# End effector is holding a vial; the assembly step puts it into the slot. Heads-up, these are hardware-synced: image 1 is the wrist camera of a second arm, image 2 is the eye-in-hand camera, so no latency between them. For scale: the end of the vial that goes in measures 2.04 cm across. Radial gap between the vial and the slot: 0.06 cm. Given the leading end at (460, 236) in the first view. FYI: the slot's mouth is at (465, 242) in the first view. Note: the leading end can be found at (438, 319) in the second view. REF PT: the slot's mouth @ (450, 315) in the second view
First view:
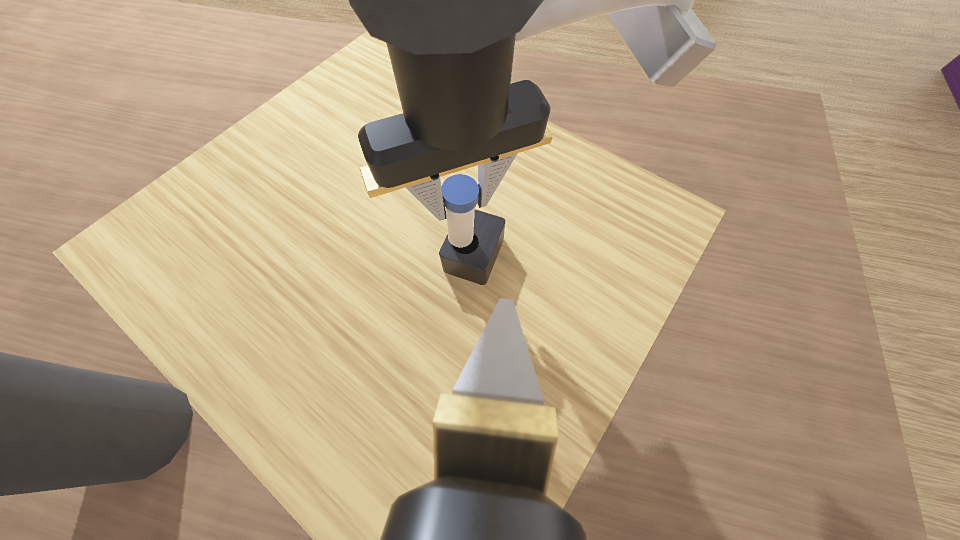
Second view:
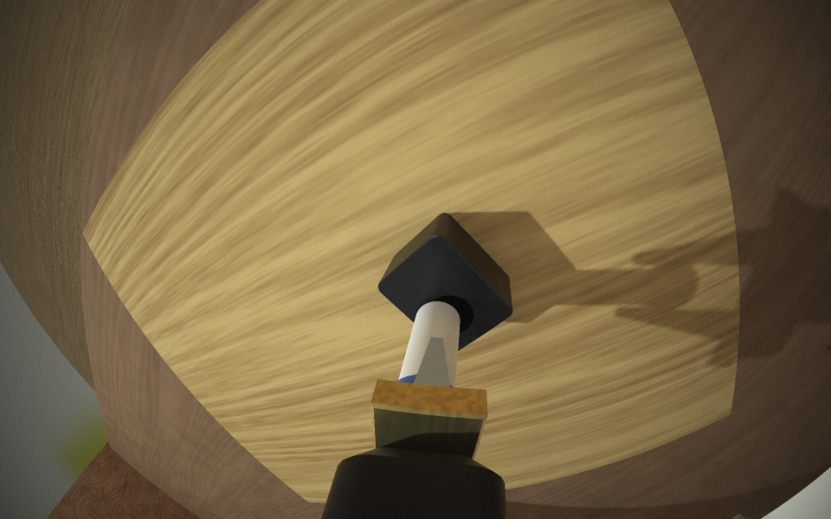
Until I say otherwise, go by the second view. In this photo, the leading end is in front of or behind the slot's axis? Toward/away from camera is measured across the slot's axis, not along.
behind
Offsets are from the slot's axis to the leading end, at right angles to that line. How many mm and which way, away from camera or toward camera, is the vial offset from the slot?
2.5 mm away from the camera.
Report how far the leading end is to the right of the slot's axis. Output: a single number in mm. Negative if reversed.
-5.2
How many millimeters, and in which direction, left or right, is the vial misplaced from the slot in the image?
5.2 mm, left
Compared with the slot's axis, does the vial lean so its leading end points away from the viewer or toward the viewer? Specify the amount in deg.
3 deg away
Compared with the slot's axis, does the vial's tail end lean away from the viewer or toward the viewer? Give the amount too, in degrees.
3 deg toward
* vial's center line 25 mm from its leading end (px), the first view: (460, 220)
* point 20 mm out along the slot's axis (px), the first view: (464, 229)
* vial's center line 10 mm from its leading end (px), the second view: (435, 331)
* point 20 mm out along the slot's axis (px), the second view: (445, 342)
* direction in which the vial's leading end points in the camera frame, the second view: [0.14, -0.39, 0.91]
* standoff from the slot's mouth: 1.5 mm
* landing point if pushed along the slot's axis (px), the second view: (438, 317)
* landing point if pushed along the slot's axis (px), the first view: (460, 237)
